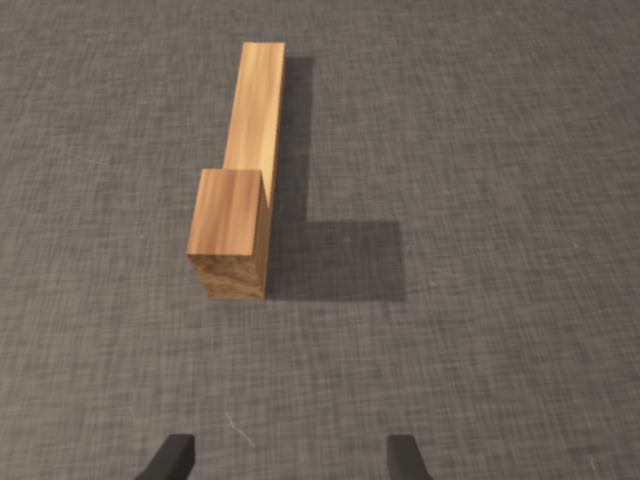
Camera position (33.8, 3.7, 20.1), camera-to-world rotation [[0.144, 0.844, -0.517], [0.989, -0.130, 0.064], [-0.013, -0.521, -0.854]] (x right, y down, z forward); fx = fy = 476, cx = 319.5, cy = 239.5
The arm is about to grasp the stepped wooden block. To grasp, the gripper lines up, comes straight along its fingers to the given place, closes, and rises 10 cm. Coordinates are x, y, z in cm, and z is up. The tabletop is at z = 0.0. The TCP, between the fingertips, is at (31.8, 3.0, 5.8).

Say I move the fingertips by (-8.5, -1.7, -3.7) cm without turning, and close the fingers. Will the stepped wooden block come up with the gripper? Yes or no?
Yes
